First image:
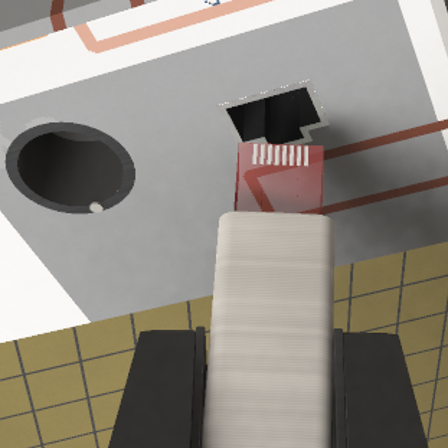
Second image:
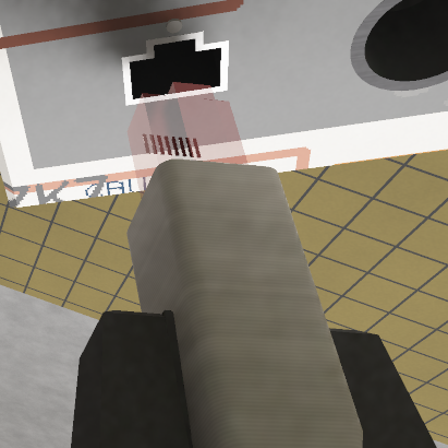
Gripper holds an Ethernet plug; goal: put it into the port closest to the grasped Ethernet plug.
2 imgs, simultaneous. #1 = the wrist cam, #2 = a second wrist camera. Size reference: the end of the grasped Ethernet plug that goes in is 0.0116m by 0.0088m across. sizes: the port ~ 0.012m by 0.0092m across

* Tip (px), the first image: x=280, y=159
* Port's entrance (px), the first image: x=273, y=115
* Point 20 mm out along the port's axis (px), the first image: x=273, y=221
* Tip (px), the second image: x=176, y=115
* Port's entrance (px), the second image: x=175, y=74
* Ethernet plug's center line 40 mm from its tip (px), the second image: x=244, y=381
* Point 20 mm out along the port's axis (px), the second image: x=195, y=188
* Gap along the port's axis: 8.2 mm
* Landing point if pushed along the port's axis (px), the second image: x=169, y=70
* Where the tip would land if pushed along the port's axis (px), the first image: x=280, y=117

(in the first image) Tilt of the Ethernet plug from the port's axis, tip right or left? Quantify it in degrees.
Right, 2°

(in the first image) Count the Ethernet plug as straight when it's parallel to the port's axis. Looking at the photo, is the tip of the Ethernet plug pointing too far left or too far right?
It's pointing too far right.

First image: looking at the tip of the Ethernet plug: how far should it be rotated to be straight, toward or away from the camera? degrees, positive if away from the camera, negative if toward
+3°

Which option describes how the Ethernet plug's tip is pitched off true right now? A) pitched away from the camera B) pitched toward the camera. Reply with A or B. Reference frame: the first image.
B

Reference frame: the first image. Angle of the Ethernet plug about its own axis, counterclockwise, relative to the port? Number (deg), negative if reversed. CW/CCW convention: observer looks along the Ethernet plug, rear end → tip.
-21

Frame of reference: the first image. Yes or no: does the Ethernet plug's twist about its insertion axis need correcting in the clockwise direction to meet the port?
No

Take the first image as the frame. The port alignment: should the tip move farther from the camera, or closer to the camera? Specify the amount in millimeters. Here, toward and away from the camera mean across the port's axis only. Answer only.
Closer, 0.4 mm

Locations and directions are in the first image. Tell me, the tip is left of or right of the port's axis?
Right

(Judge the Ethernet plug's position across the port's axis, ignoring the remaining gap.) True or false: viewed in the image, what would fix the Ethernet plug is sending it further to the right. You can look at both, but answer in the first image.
False

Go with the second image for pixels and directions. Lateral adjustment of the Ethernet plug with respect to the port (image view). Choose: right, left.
Right

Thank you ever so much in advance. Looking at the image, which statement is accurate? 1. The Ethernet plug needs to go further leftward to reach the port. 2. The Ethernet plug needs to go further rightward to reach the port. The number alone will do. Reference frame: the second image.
2

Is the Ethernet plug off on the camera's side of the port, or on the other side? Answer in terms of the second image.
the camera's side

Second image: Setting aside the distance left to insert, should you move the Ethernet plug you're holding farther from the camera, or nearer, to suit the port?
Farther
